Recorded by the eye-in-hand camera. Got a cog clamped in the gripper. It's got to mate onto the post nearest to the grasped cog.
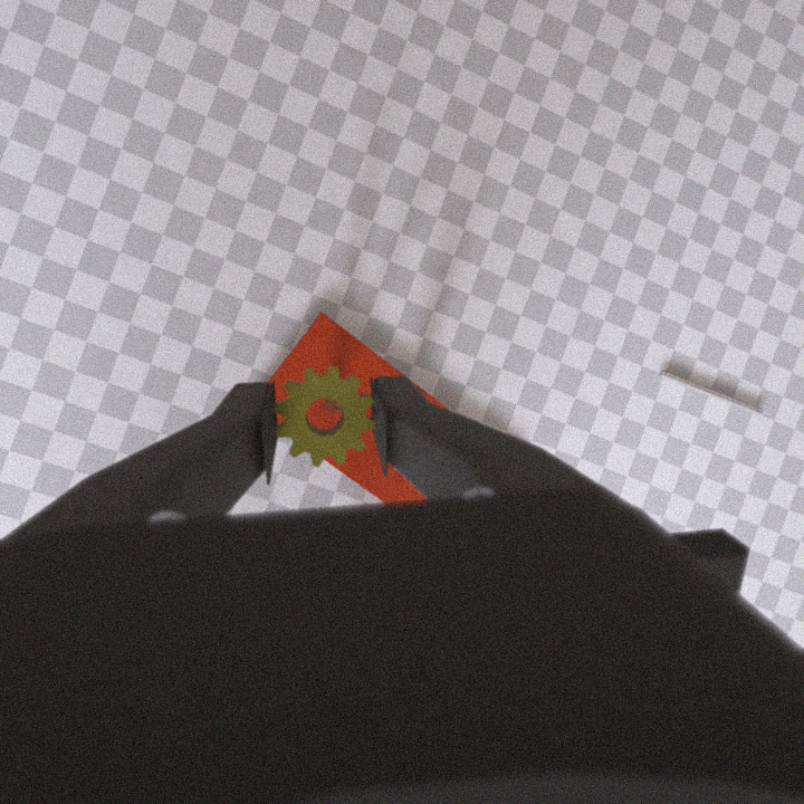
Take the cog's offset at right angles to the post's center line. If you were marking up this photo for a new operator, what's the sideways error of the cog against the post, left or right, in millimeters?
Left, 4 mm
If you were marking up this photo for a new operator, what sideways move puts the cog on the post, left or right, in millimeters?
Right, 4 mm
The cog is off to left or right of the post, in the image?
Left
